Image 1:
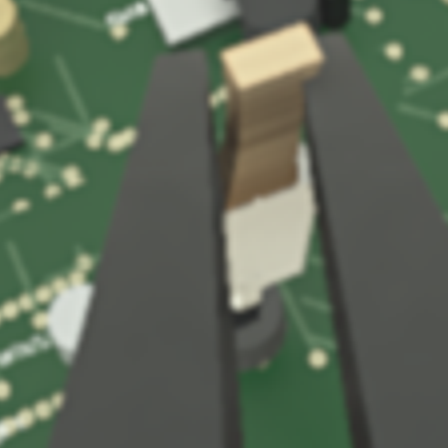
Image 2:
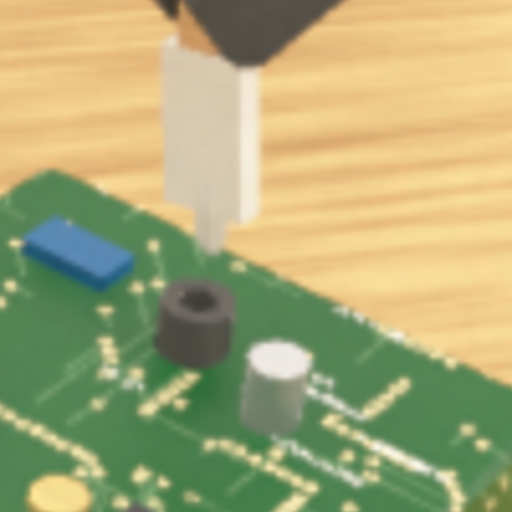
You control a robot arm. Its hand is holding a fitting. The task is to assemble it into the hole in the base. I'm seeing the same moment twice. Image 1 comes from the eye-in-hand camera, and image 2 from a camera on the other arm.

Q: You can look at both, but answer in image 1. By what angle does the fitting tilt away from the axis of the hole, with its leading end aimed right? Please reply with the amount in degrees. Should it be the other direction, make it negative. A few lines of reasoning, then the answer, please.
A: Leading end at (239, 297)
30 mm back along its center line: (262, 127)
If it were straight, that would be at (202, 152)
The difference has a component of 65.0 px right
At about 14.46 px/mm, that's 65.0 / 14.46 = 4.5 mm
Its back end leans asin(4.5 / 30) = 9° that way, so its leading end points left
Final answer: -9

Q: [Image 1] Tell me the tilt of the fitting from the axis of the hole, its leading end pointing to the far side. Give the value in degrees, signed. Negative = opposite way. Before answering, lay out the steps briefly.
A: Leading end at (239, 297)
30 mm back along its center line: (262, 127)
If it were straight, that would be at (202, 152)
The difference has a component of 9.9 px to the far side
At about 13.14 px/mm, that's 9.9 / 13.14 = 0.8 mm
Its back end leans asin(0.8 / 30) = 2° that way, so its leading end points to the near side
Final answer: -2

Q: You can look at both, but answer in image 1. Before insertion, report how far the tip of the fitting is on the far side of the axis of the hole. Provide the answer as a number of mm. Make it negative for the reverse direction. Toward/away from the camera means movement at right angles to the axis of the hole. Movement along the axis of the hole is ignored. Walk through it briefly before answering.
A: Image 1: leading end at (239, 297), hole at (238, 306)
Image 2: leading end at (211, 249), hole at (198, 299)
Let g be the gap along the axis, d the offset away from image 1's camera, and s the offset to the right in image 1
s ≈ 0.2 mm
In image 1 it looks 0.6 mm out along the axis: 0.34 g + 0.94 d = 0.6
In image 2 it looks 5.0 mm out along the axis: 0.82 g - 0.43 d + 0.37 s = 5.0
Solving: g = 5.3 mm, d = -1.3 mm
Final answer: -1.3
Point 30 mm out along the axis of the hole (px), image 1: (202, 167)
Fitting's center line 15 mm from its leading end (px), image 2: (210, 110)
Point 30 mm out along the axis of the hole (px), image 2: (235, 32)
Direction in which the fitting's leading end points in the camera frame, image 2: [0.02, 0.86, 0.51]
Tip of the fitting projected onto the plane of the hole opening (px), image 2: (205, 294)
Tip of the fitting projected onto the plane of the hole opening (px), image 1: (244, 319)
